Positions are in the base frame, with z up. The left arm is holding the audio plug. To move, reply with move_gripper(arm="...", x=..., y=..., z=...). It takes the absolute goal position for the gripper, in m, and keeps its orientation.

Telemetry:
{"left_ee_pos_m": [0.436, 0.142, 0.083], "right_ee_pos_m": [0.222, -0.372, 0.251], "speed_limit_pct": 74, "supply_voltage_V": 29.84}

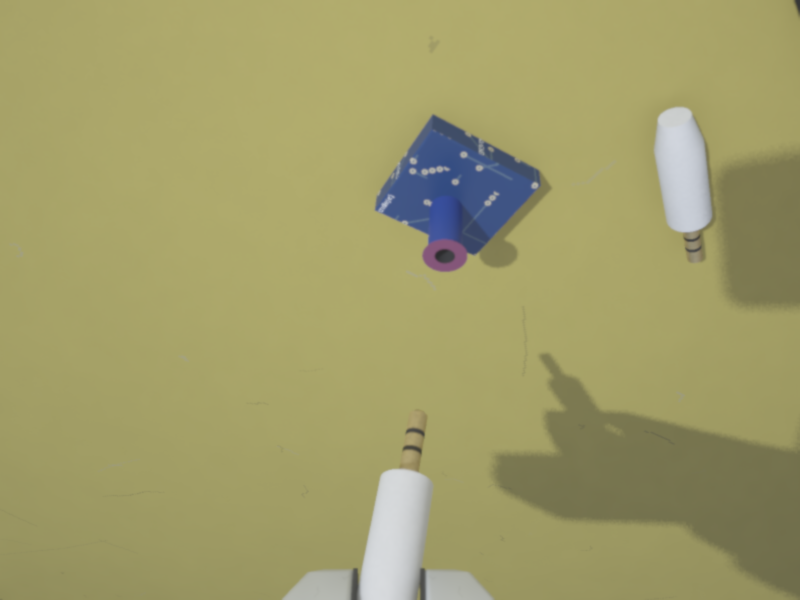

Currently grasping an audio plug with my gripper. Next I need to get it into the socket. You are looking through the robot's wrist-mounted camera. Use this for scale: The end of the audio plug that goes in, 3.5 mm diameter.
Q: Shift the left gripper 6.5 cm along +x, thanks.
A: move_gripper(arm="left", x=0.501, y=0.142, z=0.083)

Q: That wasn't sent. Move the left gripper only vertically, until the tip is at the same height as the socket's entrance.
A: move_gripper(arm="left", x=0.436, y=0.142, z=0.051)
